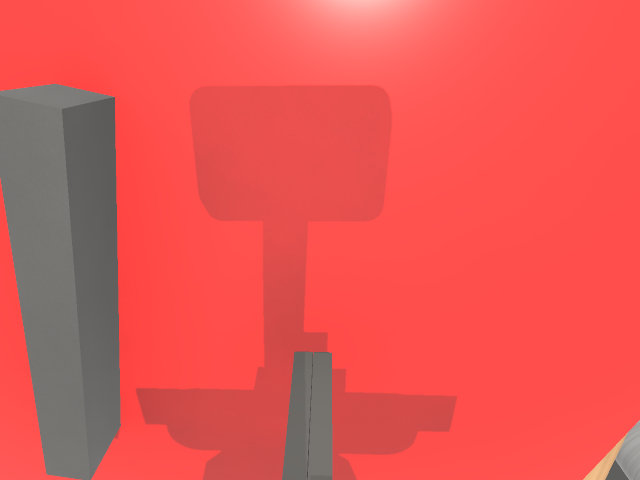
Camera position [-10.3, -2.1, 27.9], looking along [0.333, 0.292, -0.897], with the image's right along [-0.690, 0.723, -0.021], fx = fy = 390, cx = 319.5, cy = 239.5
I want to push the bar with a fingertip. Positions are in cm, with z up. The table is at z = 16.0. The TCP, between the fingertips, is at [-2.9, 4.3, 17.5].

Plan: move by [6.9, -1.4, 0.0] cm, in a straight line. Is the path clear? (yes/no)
yes
